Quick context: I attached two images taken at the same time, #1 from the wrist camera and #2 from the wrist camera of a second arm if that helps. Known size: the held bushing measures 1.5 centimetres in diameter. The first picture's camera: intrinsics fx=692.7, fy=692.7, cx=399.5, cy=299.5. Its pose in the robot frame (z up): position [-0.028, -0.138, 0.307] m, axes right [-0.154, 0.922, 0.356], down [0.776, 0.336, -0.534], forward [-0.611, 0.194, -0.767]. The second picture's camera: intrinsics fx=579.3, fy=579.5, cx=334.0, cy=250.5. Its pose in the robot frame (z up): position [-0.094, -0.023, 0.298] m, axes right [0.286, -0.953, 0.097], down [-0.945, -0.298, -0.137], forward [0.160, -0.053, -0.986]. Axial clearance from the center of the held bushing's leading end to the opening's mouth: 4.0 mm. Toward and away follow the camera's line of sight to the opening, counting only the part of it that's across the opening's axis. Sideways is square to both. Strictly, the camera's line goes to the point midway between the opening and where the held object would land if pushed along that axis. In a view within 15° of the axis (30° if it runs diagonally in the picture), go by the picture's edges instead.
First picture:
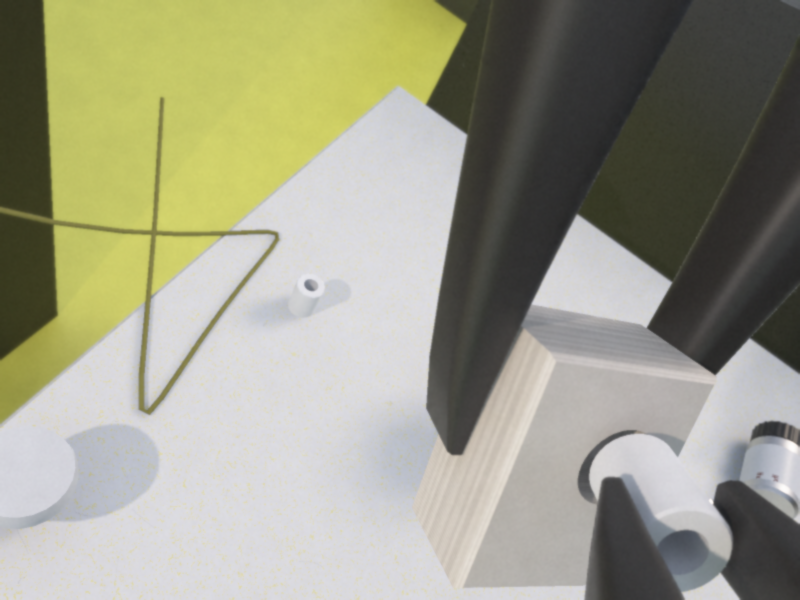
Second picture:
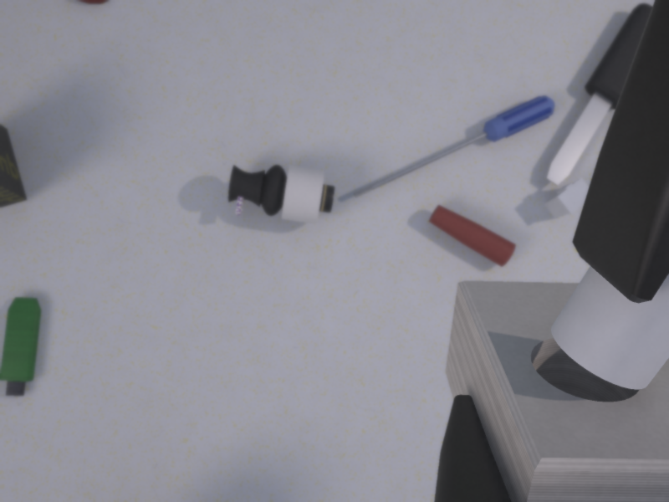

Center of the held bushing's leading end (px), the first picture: (633, 472)
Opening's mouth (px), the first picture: (617, 468)
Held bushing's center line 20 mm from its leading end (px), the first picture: (681, 551)
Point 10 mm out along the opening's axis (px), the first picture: (653, 505)
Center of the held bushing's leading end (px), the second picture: (598, 353)
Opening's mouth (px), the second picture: (584, 367)
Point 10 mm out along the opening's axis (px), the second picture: (599, 311)
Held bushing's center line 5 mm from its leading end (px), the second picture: (617, 326)
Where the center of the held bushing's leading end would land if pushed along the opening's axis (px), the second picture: (592, 375)
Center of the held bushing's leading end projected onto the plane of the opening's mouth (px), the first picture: (619, 458)
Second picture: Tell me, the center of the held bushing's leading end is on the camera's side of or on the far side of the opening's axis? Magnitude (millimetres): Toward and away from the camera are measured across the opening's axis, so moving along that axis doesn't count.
Camera's side, 1 mm
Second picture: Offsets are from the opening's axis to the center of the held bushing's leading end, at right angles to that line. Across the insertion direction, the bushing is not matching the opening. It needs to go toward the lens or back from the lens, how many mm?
Back from the lens, 1 mm.
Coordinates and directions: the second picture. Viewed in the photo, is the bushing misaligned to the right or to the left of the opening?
Right
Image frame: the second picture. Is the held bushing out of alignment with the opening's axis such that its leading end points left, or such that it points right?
Left
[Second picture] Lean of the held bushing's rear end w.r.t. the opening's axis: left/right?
Right
